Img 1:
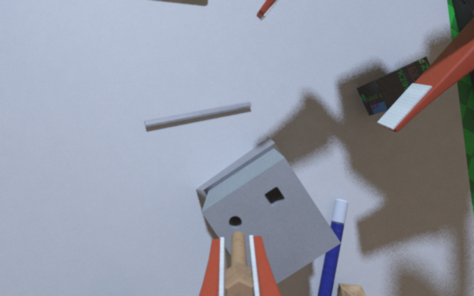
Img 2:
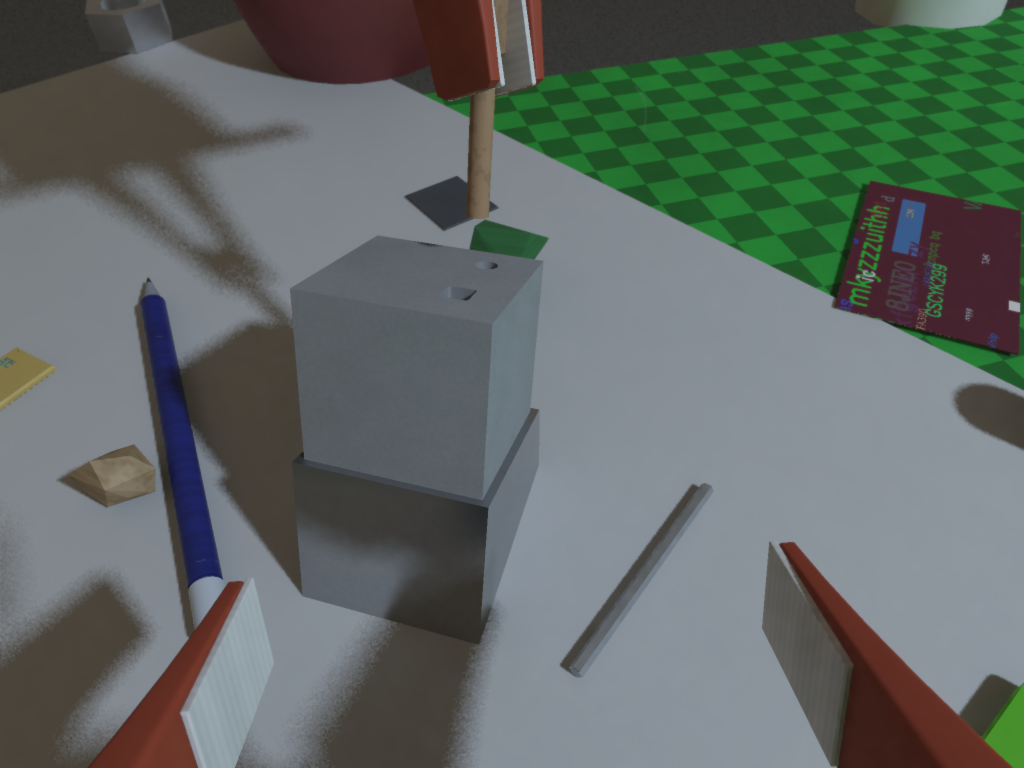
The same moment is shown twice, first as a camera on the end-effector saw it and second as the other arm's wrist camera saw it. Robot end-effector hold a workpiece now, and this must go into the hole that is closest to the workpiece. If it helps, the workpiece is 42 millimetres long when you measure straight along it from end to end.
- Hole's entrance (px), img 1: [235, 222]
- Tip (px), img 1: [238, 237]
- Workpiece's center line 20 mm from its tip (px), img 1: [238, 259]
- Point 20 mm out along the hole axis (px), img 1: [235, 240]
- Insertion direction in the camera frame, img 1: [-0.01, -0.09, 1.00]
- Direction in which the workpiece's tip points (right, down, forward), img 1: [-0.01, -0.09, 1.00]
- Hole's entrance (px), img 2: [486, 265]
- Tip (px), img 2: [477, 215]
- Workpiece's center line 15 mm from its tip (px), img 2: [480, 142]
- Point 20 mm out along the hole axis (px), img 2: [491, 171]
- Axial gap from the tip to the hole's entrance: 10.3 mm
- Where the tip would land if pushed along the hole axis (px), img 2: [475, 262]
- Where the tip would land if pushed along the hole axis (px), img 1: [237, 228]

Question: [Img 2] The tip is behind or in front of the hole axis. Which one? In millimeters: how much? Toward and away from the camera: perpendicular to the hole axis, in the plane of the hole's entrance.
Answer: 1.4 mm behind

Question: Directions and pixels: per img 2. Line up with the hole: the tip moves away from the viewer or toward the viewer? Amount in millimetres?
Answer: 1.4 mm toward

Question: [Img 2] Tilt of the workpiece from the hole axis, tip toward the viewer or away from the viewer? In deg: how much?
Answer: 0°

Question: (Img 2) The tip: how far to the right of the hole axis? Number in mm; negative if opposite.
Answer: -2.4
